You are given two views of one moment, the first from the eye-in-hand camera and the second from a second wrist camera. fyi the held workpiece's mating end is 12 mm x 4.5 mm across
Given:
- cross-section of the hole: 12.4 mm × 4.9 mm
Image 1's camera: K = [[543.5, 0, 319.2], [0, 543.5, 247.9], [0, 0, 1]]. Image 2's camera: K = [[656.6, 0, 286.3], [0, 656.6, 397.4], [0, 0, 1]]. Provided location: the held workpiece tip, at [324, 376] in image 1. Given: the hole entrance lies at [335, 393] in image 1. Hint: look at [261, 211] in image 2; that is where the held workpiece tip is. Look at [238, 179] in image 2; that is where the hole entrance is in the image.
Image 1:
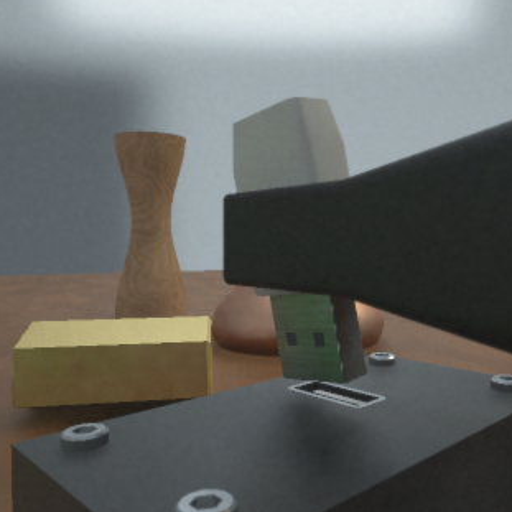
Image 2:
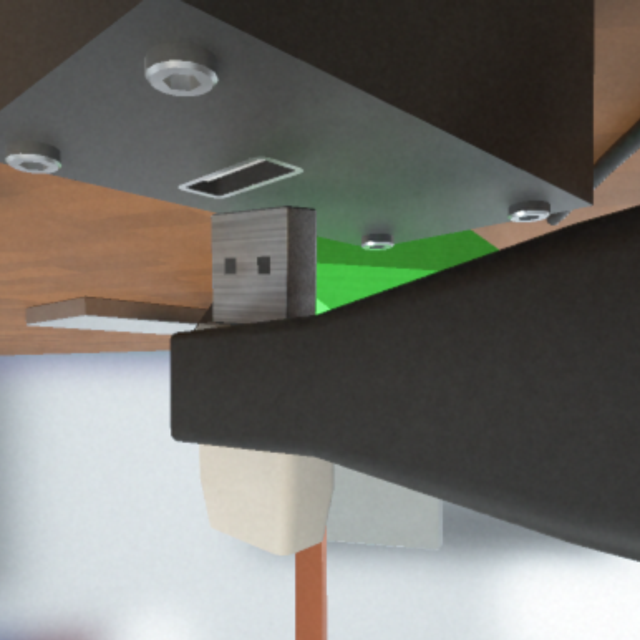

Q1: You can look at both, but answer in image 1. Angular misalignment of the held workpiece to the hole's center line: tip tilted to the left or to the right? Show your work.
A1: Tip at [324, 376]
30 mm back along its center line: [286, 156]
If it were straight, that would be at [322, 153]
The difference has a component of 36.3 px to the left
At about 7.47 px/mm, that's 36.3 / 7.47 = 4.9 mm
Its back end leans asin(4.9 / 30) = 9° that way, so its tip points to the right
So: Right
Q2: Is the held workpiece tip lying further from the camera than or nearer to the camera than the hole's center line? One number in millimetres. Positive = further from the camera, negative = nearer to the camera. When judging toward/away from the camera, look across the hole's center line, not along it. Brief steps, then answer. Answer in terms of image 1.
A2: Image 1: tip at [324, 376], hole at [335, 393]
Image 2: tip at [261, 211], hole at [238, 179]
Let g be the gap along the axis, d the offset away from image 1's camera, and s the offset to the right in image 1
s ≈ -1.5 mm
In image 1 it looks 2.1 mm out along the axis: 0.96 g + 0.27 d = 2.1
In image 2 it looks 2.5 mm across the axis (right is positive): -1.0 d - 0.05 s = 2.5
Solving: g = 2.9 mm, d = -2.4 mm
So: -2.4
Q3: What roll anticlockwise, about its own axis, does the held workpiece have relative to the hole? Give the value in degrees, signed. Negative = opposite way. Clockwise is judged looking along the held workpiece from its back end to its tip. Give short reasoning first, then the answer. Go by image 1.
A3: Across its tip, its midline runs from [312, 381] to [335, 371]
Matched to the hole, that would run from [312, 381] to [335, 371]
So it's rolled about 0°
So: 0
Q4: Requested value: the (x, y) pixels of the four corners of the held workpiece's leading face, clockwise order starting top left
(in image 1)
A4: [282, 378], [305, 369], [368, 374], [345, 384]
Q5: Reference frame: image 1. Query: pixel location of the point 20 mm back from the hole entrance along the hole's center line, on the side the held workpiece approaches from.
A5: [334, 249]
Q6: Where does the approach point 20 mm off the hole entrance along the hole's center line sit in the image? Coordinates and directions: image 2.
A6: [239, 372]
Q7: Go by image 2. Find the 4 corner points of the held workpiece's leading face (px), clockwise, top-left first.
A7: [209, 213], [286, 205], [318, 208], [240, 216]
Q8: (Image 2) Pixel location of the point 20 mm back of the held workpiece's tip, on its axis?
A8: [263, 396]
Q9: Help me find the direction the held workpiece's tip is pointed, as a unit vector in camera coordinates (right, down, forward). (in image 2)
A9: [0.00, -0.98, -0.18]
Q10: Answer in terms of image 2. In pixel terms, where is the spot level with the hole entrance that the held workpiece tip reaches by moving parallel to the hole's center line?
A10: [261, 183]
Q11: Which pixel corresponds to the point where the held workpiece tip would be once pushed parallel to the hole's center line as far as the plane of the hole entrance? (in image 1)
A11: [324, 398]
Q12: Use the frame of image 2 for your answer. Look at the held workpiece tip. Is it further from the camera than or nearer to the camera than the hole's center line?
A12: Further
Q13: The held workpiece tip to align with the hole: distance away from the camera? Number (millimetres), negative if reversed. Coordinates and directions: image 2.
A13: -1.4
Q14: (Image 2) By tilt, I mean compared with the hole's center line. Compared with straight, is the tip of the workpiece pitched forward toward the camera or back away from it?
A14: The tip is pitched forward toward the camera.
